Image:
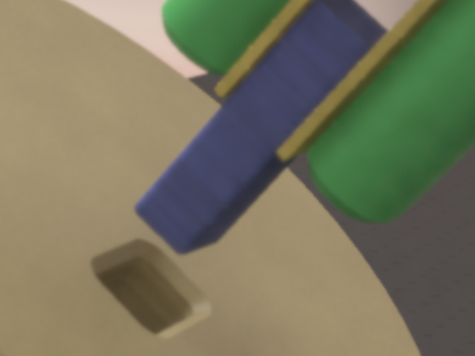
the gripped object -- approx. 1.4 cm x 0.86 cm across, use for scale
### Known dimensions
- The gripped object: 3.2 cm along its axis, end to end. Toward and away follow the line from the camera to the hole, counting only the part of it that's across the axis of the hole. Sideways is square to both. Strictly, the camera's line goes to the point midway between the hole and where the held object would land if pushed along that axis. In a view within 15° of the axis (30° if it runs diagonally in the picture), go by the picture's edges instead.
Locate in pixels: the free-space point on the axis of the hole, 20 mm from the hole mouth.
(260, 170)

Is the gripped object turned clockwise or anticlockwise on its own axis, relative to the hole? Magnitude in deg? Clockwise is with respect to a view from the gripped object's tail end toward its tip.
0 degrees

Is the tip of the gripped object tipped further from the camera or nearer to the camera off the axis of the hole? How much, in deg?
4 degrees nearer

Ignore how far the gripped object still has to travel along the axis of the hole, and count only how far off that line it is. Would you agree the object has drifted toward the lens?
No

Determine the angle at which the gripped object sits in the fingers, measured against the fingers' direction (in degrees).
4

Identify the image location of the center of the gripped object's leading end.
(175, 226)

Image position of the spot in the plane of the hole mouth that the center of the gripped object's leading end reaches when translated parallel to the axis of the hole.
(141, 262)

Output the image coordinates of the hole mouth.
(152, 286)

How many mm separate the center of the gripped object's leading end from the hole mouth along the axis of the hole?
6.6 mm

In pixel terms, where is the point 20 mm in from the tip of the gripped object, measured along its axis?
(287, 101)
